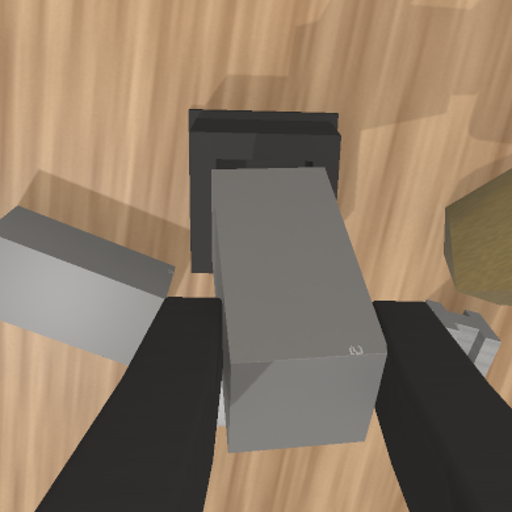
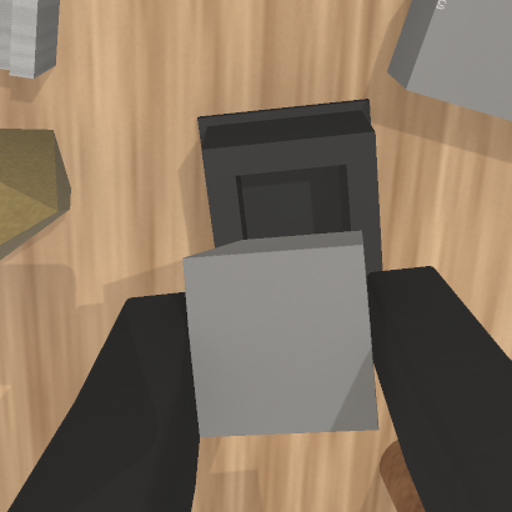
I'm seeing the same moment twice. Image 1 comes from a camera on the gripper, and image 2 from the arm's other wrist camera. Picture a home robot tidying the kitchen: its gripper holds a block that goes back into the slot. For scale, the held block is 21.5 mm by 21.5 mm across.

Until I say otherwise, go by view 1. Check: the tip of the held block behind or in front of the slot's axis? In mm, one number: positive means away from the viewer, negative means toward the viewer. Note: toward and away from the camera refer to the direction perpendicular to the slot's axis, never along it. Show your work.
View 1: tip at (265, 213), slot at (263, 206)
View 2: tip at (306, 294), slot at (295, 222)
Let g be the gap along the axis, d the offset away from view 1's camera, and s the offset to the right in view 1
s ≈ 0.3 mm
In view 1 it looks 1.3 mm out along the axis: 0.29 g + 0.96 d = 1.3
In view 2 it looks 13.2 mm out along the axis: 0.36 g - 0.93 d + 0.04 s = 13.2
Solving: g = 22.5 mm, d = -5.5 mm
Answer: -5.5
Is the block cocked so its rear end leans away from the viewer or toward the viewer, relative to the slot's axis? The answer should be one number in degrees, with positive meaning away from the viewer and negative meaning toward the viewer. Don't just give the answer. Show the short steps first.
If it were straight, the block would be seen about 18° from end-on
It's seen about 38° from end-on
Its rear end leans 38 - 18 = 20° away from the viewer, so its tip points toward the viewer
Answer: 20
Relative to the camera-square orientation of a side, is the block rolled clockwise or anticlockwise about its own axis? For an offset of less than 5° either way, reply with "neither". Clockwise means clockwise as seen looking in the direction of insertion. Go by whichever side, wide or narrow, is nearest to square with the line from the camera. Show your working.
Across its tip, its midline runs from (211, 215) to (318, 211)
Square to the camera, that would run from (212, 223) to (318, 202)
So it's rolled about 12° clockwise
Answer: clockwise
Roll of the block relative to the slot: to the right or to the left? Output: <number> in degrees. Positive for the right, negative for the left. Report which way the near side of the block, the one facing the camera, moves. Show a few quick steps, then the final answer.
Across its tip, its midline runs from (211, 215) to (318, 211)
Matched to the slot, that would run from (211, 215) to (318, 211)
So it's rolled about 0°
Answer: 0
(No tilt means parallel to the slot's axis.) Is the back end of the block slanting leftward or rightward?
It slants rightward.
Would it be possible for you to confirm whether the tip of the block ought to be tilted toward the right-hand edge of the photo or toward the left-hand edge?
It ought to be tilted toward the right-hand edge.
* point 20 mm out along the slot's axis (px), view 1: (265, 234)
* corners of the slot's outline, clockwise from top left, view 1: (216, 159), (313, 161), (308, 251), (216, 250)
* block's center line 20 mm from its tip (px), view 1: (279, 283)
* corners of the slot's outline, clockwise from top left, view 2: (235, 175), (346, 164), (353, 266), (247, 276)
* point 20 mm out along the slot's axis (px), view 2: (301, 261)
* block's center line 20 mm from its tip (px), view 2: (297, 311)
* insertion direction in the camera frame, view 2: [-0.01, -0.34, 0.94]
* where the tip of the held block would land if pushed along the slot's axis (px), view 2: (299, 246)
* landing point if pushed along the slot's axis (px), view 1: (263, 184)
